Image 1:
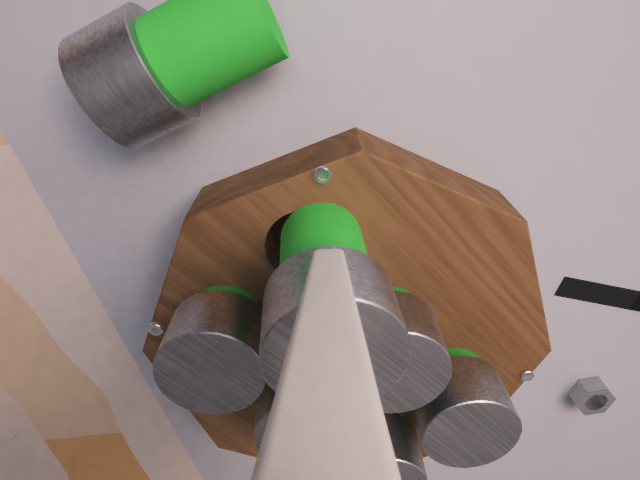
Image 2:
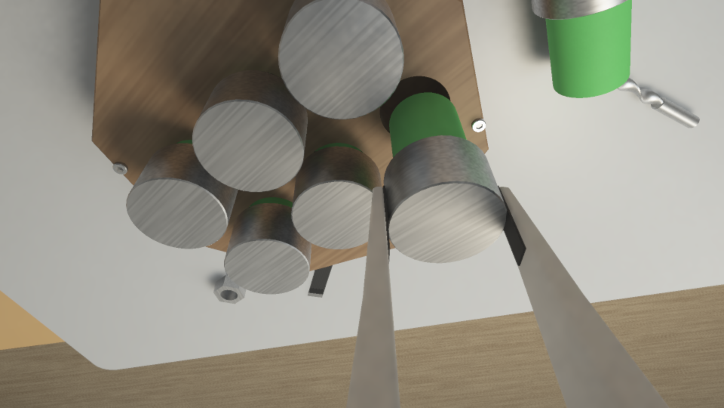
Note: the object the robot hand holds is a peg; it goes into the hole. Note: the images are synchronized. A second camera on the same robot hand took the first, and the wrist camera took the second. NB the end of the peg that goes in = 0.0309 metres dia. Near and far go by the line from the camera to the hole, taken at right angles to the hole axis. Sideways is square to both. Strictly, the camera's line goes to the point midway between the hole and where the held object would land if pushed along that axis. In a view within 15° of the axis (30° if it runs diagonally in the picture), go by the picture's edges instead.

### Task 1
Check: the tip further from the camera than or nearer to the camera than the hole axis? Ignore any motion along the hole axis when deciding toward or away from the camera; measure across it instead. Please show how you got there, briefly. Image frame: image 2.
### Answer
Image 2: tip at [423, 123], hole at [415, 110]
Image 1: tip at [321, 239], hole at [305, 247]
Let g be the gap along the axis, d the offset away from image 2's camera, and s the offset to the right in image 2
s ≈ 1.7 mm
In image 2 it looks 6.8 mm out along the axis: 0.49 g + 0.87 d - 0.01 s = 6.8
In image 1 it looks -3.5 mm out along the axis: 0.49 g - 0.37 d - 0.79 s = -3.5
Solving: g = 1.1 mm, d = 7.2 mm
Final answer: further
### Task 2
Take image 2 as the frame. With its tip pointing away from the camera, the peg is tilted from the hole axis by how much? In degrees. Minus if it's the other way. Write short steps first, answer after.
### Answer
If it were straight, the peg would be seen about 32° from end-on
It's seen about 34° from end-on
Its rear end leans 34 - 32 = 2° further from the camera, so its tip points nearer to the camera
Final answer: -2
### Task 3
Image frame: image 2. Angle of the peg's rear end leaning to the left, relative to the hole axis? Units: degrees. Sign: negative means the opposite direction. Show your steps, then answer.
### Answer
Tip at [423, 123]
50 mm back along its center line: [440, 199]
If it were straight, that would be at [445, 194]
The difference has a component of 6.2 px to the left
At about 2.83 px/mm, that's 6.2 / 2.83 = 2.2 mm
Its rear end leans asin(2.2 / 50) = 3° that way, so its tip points to the right
Final answer: 3
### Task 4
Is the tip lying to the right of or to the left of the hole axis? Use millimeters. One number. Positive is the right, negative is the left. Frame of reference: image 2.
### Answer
1.7
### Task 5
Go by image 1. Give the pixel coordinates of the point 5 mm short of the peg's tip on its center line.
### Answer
[321, 245]
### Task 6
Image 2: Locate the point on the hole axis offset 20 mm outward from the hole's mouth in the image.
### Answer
[422, 133]
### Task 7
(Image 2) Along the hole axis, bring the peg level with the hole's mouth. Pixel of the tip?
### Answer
[423, 122]
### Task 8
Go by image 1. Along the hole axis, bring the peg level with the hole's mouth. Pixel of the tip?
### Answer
[321, 237]
